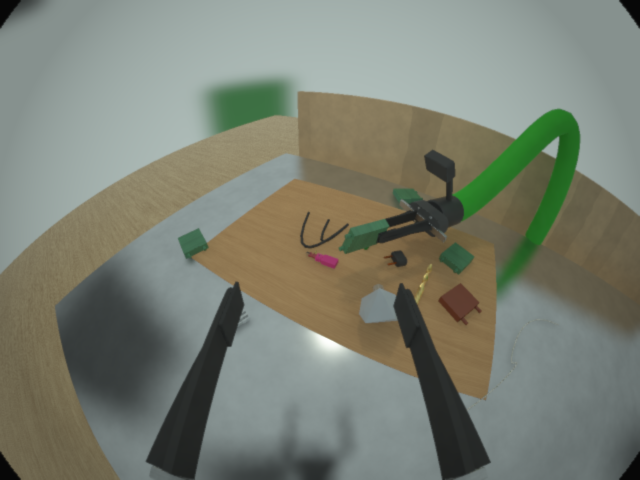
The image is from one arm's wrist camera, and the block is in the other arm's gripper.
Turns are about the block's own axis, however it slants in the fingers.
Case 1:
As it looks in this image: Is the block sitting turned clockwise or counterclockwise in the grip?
Clockwise
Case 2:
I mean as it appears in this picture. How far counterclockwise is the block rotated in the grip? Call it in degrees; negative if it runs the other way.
-20
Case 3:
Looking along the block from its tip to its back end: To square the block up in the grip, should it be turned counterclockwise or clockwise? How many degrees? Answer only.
20 deg counterclockwise
